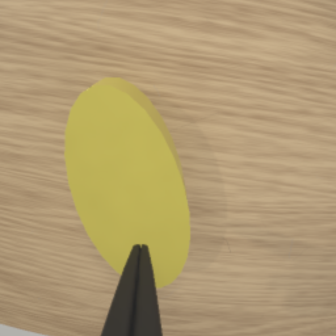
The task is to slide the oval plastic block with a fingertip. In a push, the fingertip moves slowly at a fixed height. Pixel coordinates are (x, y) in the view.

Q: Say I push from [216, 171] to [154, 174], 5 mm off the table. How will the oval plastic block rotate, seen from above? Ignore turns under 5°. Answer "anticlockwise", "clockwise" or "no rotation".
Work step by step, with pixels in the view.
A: In the view, it goes mostly left.
The center of mass is at [131, 185]. Projected to the push's height, it's at [133, 176].
The push's line passes through the center of mass.
Pushing left, through the center of mass, slides it with almost no turn.
Answer: no rotation
